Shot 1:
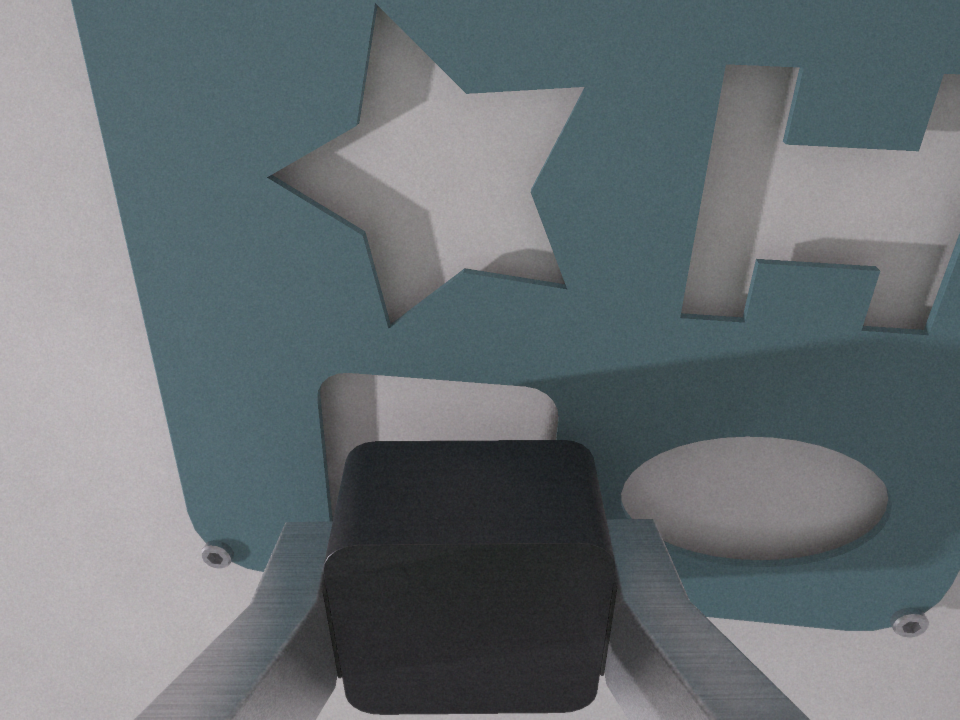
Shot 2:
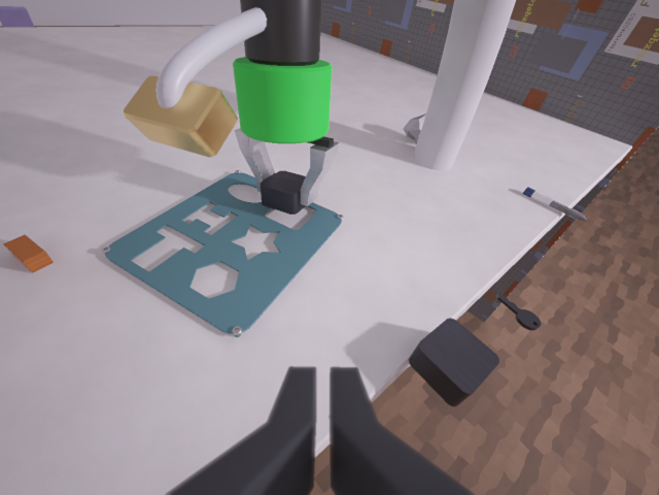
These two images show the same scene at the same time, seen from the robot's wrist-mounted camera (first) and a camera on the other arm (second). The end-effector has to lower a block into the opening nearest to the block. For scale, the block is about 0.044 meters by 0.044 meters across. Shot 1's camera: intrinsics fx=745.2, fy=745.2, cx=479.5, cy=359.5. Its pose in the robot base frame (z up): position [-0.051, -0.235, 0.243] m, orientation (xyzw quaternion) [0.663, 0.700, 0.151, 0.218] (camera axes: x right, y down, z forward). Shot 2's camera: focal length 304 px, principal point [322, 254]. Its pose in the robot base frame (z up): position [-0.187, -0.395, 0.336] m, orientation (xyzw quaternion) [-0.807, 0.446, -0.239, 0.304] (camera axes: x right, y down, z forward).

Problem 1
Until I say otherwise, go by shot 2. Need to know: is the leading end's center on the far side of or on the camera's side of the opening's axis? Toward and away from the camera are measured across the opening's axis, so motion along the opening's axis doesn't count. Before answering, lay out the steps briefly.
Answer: Shot 2: leading end at [287, 201], opening at [290, 212]
Shot 1: leading end at [470, 529], opening at [436, 477]
Let g be the gap along the axis, d the offset away from shot 2's camera, and s the offset to the right in shot 2
s ≈ -3.9 mm
In shot 2 it looks 11.6 mm out along the axis: 0.79 g + 0.61 d = 11.6
In shot 1 it looks 8.6 mm across the axis (right is positive): 0.68 d - 0.73 s = 8.6
Solving: g = 8.2 mm, d = 8.5 mm
Answer: Far side

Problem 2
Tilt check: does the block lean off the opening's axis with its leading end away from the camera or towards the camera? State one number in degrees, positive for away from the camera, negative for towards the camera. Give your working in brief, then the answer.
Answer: If it were straight, the block would be seen about 55° from end-on
It's seen about 61° from end-on
Its back end leans 61 - 55 = 6° away from the camera, so its leading end points towards the camera
Answer: -6

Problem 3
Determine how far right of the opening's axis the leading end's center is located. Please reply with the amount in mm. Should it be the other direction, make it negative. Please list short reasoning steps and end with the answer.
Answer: Leading end at [287, 201], opening at [290, 212]
Gap along the axis ≈ 8.2 mm
Pushed straight in, it lands at [287, 207]
Its miss has a component of 3.5 px left
Scale that way ≈ 0.91 px/mm
Offset = 3.5 / 0.91 = 3.8 mm
Answer: -3.8

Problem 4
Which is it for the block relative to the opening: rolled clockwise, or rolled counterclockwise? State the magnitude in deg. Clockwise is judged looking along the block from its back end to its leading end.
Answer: Counterclockwise, 1°
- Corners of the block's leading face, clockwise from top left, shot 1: [341, 441], [597, 439], [578, 604], [364, 606]
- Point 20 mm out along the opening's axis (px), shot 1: [418, 551]
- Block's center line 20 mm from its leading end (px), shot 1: [470, 619]
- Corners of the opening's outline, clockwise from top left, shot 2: [261, 214], [285, 195], [318, 210], [297, 231]
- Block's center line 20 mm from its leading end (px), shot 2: [287, 184]
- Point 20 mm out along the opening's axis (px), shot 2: [291, 197]
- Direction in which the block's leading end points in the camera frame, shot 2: [-0.04, 0.78, 0.62]
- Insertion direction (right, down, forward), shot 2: [-0.11, 0.70, 0.70]
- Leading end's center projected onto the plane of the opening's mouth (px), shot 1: [475, 501]
